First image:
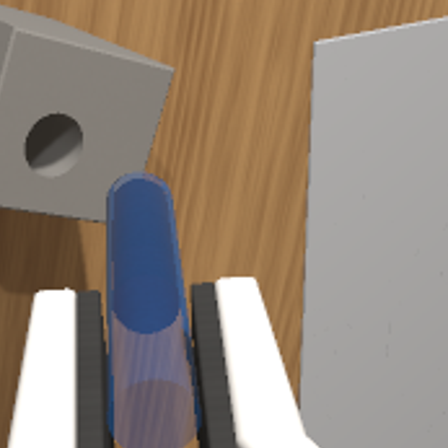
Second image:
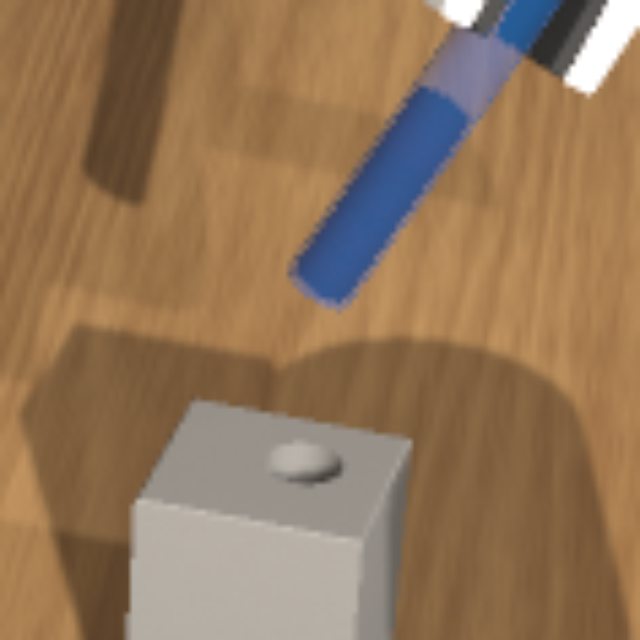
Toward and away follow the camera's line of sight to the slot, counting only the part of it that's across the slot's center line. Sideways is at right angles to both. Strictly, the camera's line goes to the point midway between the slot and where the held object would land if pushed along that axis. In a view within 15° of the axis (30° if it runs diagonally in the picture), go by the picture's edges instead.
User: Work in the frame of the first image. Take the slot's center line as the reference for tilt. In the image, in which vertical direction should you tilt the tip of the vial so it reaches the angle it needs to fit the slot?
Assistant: Down
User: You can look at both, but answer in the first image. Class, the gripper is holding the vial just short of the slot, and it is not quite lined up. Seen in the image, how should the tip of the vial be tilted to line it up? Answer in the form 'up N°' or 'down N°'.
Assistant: down 20°
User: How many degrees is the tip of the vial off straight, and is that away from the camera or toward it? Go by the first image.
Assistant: 23°, away from the camera
